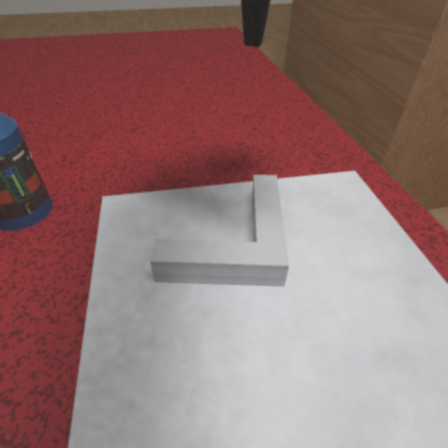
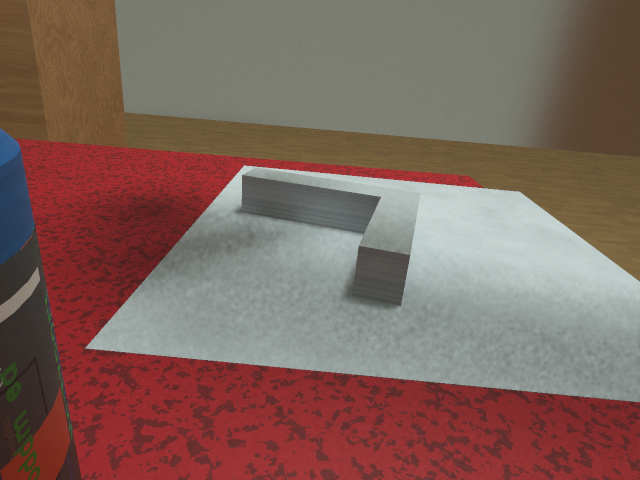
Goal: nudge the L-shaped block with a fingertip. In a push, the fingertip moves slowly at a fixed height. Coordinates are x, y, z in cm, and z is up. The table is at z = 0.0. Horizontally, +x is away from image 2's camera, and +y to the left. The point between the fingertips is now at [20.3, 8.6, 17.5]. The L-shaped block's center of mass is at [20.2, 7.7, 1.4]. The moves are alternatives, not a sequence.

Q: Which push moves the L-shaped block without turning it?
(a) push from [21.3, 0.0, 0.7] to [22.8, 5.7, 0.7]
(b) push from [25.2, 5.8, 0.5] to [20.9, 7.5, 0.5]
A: (b)

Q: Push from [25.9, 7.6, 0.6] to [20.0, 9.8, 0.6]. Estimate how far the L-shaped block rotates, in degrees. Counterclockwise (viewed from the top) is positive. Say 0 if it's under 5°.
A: 24

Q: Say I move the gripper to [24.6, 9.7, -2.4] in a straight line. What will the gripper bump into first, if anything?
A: The L-shaped block

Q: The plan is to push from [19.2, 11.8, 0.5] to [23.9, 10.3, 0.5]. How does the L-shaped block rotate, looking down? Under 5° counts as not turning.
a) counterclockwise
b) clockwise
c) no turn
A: b

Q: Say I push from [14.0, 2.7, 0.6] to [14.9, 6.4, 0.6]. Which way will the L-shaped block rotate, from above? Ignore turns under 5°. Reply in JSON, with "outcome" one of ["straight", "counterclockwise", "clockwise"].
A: {"outcome": "clockwise"}

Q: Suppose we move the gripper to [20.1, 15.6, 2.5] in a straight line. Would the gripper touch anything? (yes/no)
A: no

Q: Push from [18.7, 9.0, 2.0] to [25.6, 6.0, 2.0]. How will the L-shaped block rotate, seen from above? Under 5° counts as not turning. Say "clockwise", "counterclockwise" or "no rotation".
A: clockwise

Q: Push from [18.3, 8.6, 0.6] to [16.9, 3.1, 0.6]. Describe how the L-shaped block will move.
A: It slides, and turns counterclockwise by about 15° (seen from above).

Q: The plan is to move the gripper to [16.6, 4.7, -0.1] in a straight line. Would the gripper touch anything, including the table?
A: Yes.

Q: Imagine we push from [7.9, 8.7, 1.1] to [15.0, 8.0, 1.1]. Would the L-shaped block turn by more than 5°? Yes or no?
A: No

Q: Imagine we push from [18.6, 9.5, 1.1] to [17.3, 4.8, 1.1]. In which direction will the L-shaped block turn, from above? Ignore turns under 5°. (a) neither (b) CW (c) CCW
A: c

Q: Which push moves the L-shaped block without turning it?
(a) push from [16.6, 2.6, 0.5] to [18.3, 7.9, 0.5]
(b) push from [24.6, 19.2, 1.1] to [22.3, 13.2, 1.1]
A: (b)

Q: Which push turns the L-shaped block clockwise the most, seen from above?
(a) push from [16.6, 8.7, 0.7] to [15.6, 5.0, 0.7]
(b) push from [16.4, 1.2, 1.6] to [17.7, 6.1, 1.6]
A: (b)
